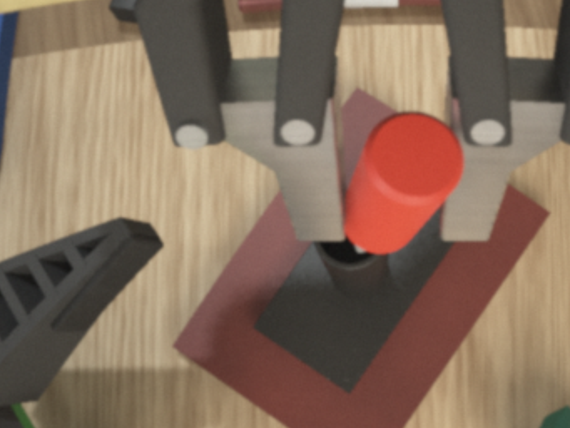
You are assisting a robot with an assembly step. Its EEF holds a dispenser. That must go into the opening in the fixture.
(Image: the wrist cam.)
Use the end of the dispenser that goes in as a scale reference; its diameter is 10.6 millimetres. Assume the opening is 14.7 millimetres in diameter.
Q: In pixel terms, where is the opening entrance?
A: (350, 232)
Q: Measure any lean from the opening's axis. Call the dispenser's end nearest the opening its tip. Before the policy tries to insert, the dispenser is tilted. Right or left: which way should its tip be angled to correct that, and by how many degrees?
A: Right, 9 degrees
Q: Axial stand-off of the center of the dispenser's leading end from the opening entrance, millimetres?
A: Hard to tell when looking along the axis: roughly 0 to 10 mm. A side view would settle it.
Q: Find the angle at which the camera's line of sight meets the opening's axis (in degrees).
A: 13 deg
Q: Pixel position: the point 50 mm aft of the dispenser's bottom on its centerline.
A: (400, 181)
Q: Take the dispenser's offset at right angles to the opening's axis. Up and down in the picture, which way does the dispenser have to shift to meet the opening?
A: Up
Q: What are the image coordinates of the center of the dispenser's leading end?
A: (360, 247)
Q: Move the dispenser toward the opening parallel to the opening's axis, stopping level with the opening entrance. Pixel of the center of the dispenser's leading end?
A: (361, 254)
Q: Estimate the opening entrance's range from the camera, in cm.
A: 17.4 cm
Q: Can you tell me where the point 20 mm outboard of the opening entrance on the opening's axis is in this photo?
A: (344, 210)
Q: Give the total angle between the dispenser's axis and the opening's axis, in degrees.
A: 9 deg
